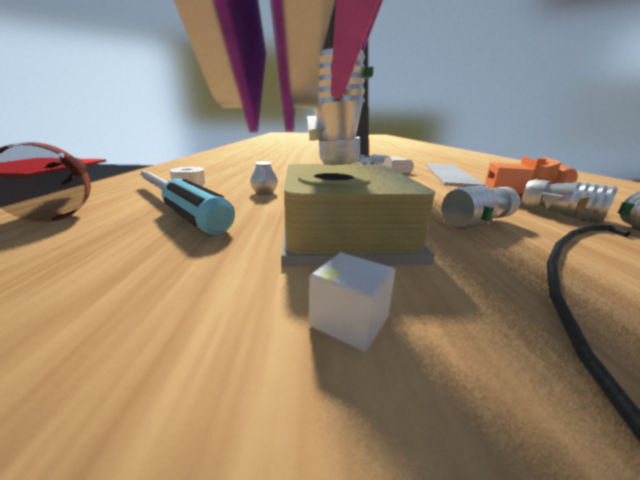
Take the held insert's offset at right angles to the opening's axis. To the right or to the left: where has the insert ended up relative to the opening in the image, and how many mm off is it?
To the right, 2.3 mm
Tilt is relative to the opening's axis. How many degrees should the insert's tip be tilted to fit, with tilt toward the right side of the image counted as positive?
-5°
